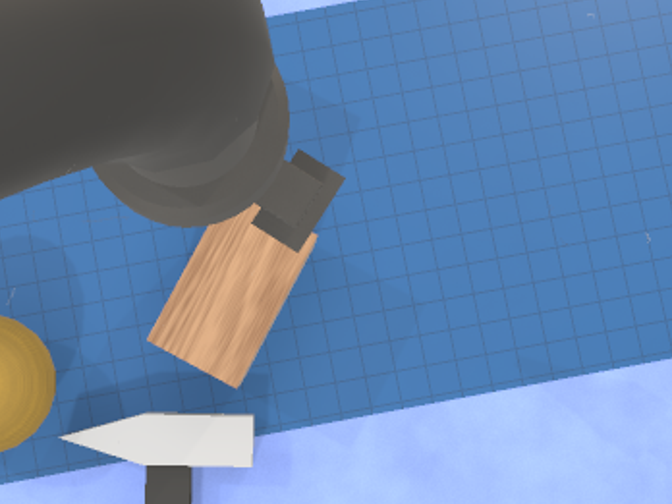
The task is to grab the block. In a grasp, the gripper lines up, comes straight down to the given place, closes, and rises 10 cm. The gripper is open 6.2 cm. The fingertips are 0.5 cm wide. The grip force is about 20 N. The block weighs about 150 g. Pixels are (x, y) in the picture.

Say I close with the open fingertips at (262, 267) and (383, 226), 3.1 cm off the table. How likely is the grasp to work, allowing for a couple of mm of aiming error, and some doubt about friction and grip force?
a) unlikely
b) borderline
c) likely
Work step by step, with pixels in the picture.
Way in: a finger hits the block at (254, 269).
Answer: a
